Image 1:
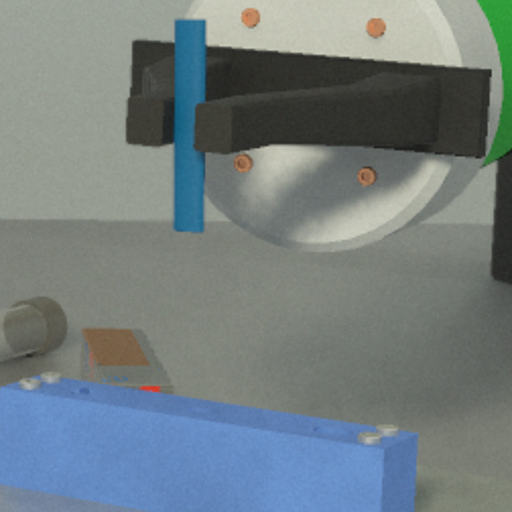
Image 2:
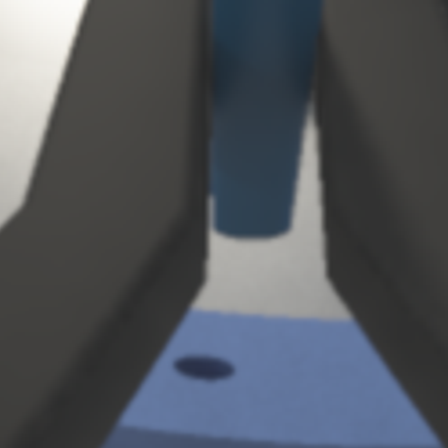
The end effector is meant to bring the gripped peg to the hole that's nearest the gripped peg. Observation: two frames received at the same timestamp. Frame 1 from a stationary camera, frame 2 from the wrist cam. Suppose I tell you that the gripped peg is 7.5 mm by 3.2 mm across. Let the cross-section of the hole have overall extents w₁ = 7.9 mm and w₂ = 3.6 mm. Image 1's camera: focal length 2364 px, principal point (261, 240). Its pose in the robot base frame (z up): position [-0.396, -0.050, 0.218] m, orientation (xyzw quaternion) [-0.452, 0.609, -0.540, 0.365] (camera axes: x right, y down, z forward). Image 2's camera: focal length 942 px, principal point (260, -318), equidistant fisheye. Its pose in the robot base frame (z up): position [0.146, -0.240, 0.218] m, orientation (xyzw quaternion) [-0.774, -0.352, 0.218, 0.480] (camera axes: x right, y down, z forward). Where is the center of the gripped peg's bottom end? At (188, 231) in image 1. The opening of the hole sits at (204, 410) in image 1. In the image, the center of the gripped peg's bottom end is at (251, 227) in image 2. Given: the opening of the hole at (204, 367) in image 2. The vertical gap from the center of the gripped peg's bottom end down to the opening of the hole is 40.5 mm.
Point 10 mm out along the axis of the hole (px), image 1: (206, 367)
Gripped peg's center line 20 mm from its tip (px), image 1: (189, 143)
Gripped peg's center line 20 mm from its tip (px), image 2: (260, 105)
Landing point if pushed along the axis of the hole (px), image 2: (253, 378)
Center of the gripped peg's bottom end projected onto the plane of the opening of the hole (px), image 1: (181, 405)

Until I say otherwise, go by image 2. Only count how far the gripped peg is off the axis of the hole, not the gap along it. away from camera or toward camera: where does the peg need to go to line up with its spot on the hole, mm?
away from camera, 2 mm

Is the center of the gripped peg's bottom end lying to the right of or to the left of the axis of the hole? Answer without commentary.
Right

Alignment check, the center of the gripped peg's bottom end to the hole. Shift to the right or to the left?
Left

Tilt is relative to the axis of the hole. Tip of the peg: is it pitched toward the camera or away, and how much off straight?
Away, 2°

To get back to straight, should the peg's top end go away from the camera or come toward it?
Away

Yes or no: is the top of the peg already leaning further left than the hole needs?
no

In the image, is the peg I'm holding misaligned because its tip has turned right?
No

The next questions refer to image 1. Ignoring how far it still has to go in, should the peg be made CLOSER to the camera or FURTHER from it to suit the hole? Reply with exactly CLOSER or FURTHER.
CLOSER

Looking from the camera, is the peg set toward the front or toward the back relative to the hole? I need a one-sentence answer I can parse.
It is set toward the back.

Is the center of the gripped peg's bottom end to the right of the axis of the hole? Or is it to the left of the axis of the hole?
Left

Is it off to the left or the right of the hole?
left
